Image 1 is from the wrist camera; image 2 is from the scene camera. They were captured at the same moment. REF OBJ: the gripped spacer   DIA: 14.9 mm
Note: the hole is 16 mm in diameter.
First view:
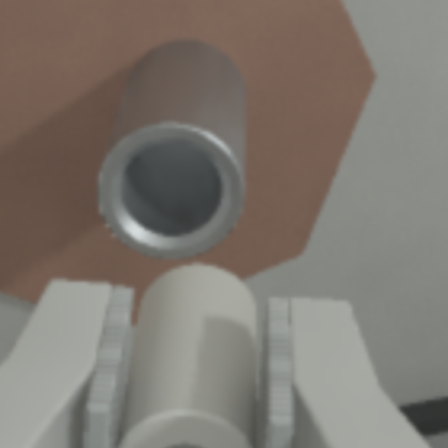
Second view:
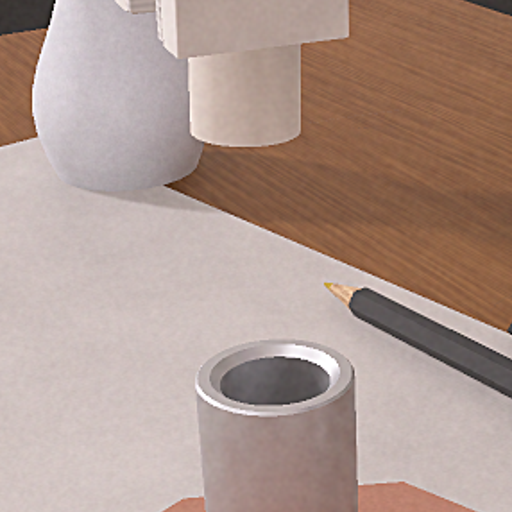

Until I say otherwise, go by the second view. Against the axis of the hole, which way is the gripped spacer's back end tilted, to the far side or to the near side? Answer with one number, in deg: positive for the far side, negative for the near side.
1
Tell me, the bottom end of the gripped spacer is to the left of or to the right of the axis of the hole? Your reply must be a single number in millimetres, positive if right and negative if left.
-2.1
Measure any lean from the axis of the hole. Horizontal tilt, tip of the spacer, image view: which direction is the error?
Left
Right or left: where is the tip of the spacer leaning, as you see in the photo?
left
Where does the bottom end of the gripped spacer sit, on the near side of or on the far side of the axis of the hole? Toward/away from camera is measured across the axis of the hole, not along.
far side
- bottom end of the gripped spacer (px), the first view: x=197, y=316
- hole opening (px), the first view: x=170, y=193
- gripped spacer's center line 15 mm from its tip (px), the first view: x=191, y=394
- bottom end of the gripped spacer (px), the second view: x=245, y=130
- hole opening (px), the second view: x=274, y=373
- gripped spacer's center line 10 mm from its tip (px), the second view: x=244, y=57
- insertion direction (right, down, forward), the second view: [0.03, 0.90, 0.44]
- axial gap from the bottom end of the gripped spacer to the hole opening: 34.7 mm
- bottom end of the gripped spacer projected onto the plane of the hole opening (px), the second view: x=259, y=357
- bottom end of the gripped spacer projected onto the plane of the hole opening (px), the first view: x=208, y=193
